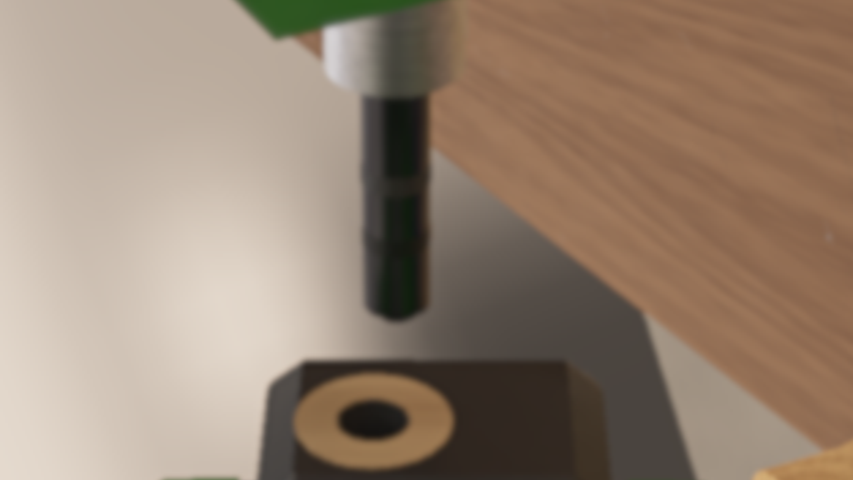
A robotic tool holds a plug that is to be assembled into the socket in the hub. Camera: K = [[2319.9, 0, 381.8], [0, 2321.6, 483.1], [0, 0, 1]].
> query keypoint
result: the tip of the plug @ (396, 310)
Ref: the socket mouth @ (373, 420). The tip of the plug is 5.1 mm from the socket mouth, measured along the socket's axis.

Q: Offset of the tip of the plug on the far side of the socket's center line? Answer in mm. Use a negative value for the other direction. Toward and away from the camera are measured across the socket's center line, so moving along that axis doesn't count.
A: 2.6
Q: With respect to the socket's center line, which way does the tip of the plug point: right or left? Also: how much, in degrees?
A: 0 deg
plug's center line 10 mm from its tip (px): (395, 138)
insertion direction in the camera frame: [0.01, 0.80, 0.61]
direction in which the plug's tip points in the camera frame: [0.01, 0.80, 0.61]
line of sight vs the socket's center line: 54 deg
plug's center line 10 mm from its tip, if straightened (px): (395, 138)
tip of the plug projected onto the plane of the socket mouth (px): (396, 391)
